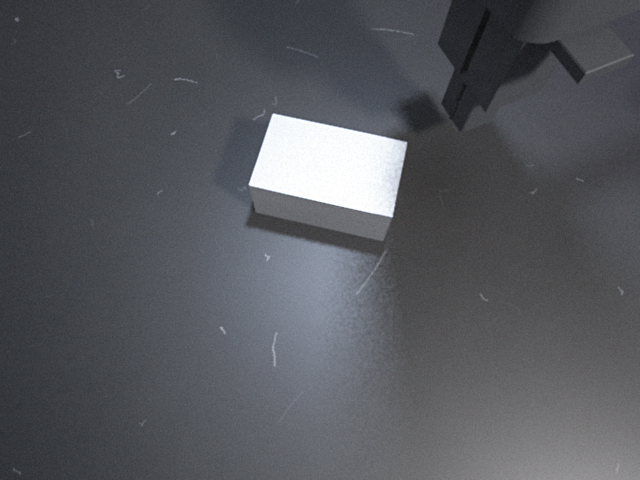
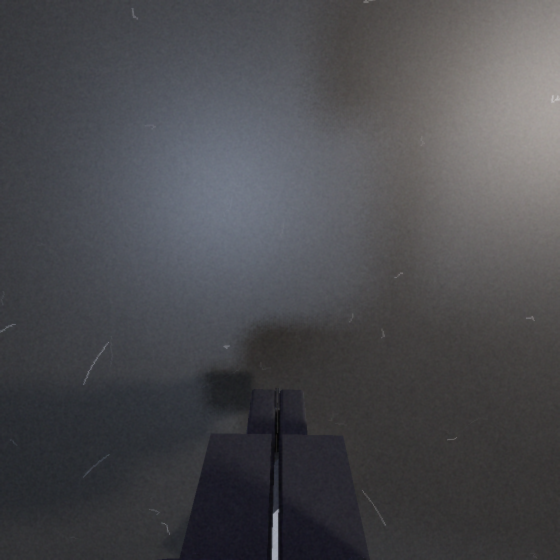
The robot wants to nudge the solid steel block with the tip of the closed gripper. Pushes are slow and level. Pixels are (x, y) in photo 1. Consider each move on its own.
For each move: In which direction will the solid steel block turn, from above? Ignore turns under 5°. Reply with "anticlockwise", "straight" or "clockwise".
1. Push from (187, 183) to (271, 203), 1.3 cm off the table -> anticlockwise
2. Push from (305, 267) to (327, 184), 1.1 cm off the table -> straight
